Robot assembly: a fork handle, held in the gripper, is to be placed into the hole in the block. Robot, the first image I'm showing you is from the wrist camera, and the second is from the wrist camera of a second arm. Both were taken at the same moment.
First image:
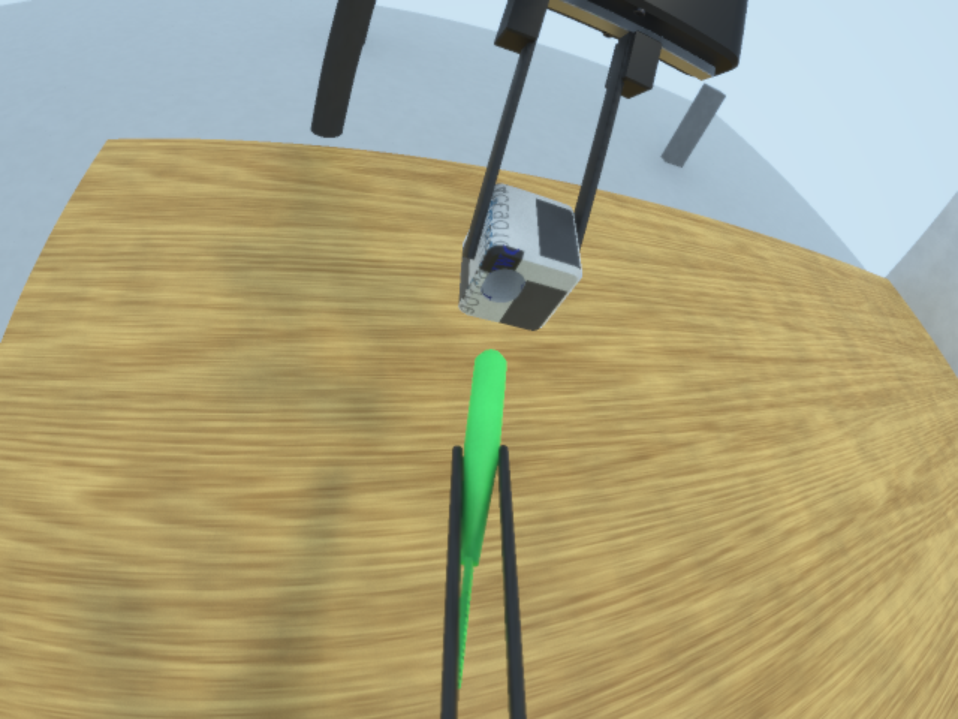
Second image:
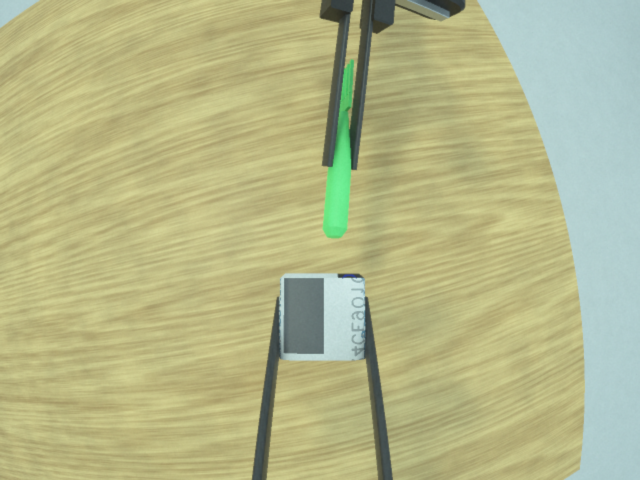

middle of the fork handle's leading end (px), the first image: (491, 357)
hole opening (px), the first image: (502, 286)
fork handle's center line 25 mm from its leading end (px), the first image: (485, 416)
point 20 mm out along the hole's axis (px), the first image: (502, 329)
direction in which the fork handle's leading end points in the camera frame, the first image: [0.09, -0.80, 0.60]
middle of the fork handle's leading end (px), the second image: (334, 236)
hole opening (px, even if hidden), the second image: (338, 276)
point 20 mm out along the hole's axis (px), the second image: (337, 236)
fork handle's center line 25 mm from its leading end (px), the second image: (337, 192)
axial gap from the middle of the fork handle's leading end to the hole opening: 0.023 m
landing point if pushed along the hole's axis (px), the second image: (334, 279)
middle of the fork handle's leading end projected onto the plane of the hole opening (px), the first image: (492, 308)
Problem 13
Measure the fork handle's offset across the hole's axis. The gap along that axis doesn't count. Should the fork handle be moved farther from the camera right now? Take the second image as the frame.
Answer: No
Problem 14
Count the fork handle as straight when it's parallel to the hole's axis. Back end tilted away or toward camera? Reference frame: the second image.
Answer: toward
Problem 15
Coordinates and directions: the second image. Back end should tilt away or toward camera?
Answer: away
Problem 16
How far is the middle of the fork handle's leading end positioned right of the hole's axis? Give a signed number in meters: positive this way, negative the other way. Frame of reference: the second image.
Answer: -0.002
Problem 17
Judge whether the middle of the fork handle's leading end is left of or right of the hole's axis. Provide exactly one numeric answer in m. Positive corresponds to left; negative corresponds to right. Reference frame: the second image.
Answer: +0.002
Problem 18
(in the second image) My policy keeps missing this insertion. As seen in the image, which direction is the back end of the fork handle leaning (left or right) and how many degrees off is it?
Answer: Right, 5 degrees
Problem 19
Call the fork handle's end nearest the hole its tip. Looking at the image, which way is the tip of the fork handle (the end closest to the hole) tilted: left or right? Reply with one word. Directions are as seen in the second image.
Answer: left
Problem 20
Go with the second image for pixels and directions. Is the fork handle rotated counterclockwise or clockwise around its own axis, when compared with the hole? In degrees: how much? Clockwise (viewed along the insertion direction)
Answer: 20° counterclockwise
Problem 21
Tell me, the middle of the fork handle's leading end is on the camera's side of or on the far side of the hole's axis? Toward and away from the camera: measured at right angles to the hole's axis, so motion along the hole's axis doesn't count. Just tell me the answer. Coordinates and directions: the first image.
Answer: far side
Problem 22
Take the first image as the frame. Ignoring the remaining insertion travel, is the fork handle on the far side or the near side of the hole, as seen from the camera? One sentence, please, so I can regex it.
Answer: It is on the far side.
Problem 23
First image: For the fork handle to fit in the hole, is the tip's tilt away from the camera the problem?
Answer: Yes
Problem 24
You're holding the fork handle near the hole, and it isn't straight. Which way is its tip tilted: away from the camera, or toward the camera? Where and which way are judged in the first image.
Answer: away
